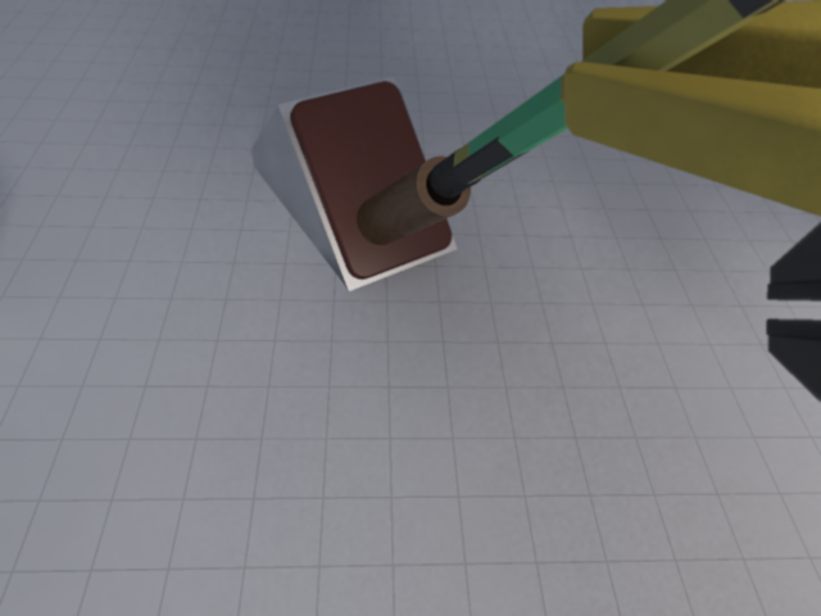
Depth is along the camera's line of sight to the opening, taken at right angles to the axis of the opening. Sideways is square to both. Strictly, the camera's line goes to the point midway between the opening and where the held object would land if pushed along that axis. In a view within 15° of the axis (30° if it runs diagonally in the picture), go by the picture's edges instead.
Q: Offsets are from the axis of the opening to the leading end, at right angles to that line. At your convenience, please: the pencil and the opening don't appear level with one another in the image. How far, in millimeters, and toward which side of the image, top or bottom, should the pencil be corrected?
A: Toward the bottom, 1.1 mm
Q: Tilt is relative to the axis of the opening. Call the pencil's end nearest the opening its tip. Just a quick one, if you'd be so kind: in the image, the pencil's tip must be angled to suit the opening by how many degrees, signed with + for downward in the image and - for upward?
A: -2°
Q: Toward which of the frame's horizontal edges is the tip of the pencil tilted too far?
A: Toward the bottom edge
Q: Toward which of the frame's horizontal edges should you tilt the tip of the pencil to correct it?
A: Toward the top edge
